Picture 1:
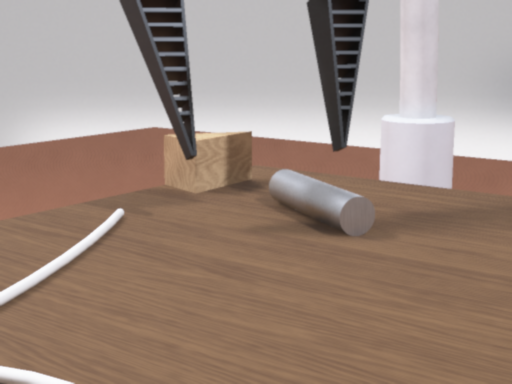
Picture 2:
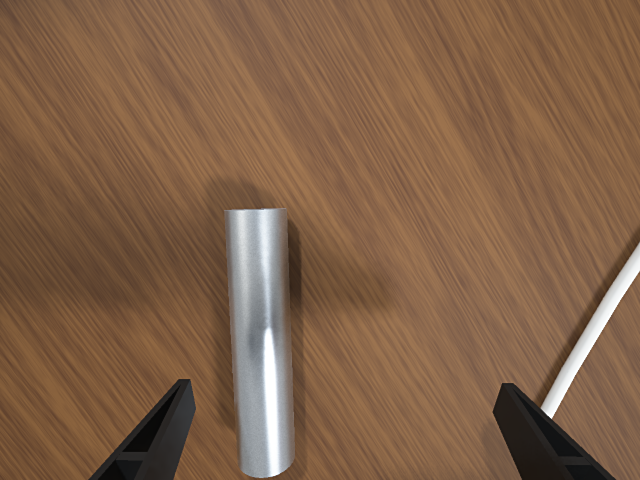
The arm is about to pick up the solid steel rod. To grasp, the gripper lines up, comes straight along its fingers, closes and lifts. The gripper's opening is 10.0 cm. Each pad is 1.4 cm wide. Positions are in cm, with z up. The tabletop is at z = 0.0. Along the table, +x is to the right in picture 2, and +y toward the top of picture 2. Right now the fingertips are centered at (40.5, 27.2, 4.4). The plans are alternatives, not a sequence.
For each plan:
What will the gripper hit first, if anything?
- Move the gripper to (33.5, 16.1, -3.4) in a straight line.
The table
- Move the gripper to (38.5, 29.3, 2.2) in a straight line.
Nothing
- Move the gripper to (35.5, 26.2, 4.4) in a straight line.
Nothing
